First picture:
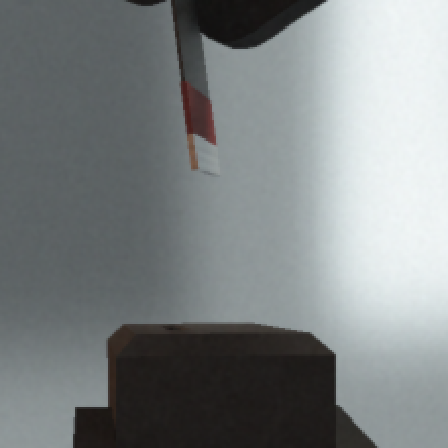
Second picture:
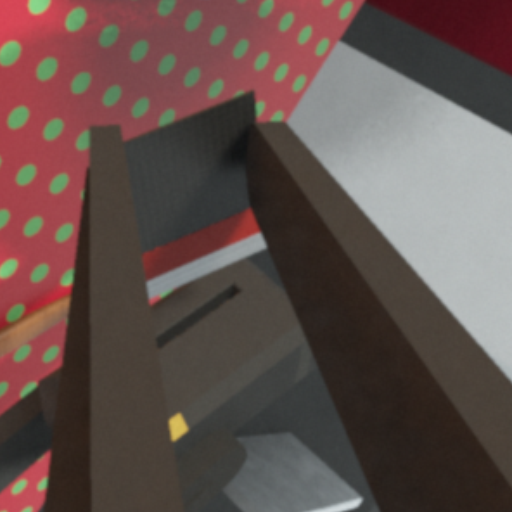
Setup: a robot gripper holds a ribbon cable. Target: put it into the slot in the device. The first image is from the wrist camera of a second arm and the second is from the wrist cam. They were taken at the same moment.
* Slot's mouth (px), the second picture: (187, 321)
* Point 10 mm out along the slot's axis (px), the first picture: (172, 247)
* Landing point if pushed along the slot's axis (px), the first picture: (207, 326)
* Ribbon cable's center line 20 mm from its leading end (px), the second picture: (191, 181)
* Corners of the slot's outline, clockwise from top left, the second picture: (130, 354), (233, 282), (241, 290), (137, 362)
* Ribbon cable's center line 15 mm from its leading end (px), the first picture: (191, 51)
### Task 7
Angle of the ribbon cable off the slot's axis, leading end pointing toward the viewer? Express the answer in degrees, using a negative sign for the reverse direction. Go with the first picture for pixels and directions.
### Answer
-3
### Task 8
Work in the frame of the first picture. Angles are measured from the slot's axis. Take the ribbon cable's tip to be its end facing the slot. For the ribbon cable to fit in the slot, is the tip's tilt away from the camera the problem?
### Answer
Yes
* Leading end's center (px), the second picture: (203, 273)
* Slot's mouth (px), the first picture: (172, 326)
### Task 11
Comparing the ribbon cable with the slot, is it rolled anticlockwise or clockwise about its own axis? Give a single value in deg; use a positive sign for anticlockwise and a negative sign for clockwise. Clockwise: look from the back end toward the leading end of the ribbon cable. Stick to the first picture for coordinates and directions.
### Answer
-14
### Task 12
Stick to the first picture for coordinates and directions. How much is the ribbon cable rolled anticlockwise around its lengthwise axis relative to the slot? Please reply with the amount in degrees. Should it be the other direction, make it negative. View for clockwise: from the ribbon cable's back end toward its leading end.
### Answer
-14
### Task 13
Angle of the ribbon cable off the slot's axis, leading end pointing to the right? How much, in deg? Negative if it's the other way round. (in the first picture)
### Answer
8
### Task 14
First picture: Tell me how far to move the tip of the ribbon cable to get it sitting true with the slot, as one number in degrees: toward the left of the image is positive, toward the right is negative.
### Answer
8°
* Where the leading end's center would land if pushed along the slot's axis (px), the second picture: (200, 340)
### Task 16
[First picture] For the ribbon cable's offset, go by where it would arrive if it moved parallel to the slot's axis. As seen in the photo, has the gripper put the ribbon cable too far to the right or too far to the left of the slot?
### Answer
It has put it too far to the right.
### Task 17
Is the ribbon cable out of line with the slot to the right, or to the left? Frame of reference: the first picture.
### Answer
right
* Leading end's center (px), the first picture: (207, 173)
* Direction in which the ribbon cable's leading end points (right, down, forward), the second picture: [0.18, 0.77, 0.61]
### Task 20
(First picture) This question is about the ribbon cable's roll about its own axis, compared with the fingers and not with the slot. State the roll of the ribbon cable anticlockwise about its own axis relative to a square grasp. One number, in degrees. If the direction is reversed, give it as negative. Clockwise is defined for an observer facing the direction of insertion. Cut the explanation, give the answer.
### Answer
21
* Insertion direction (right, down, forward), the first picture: [0.01, 1.00, 0.08]
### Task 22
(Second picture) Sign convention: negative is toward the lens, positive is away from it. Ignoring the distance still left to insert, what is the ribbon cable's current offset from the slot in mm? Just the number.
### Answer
-3.6
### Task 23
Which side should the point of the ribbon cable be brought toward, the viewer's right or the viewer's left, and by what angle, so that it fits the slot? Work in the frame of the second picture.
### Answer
The viewer's left, 7°
